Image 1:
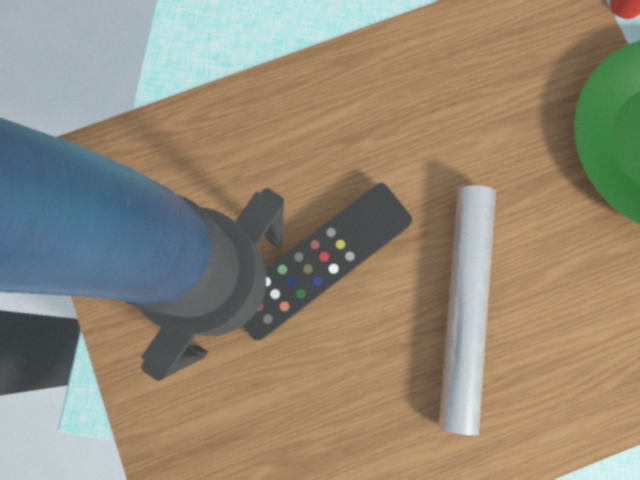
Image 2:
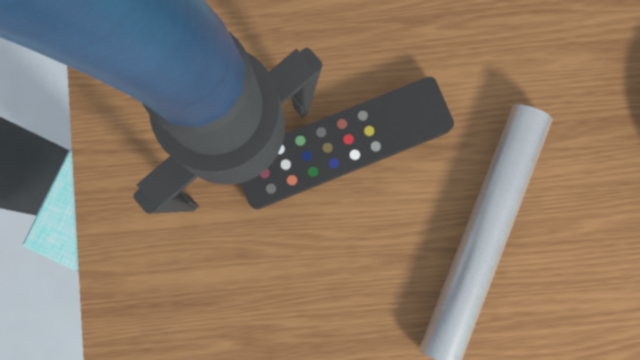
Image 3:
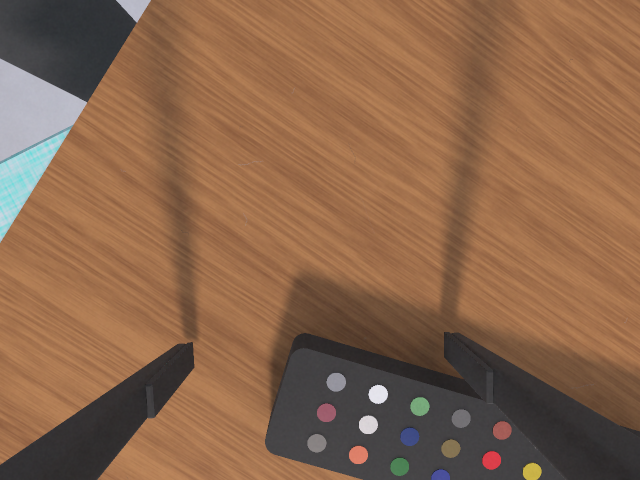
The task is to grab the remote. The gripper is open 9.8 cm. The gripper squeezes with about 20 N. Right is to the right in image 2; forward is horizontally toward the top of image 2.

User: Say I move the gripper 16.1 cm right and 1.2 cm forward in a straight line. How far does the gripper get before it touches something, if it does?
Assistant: About 2.7 cm
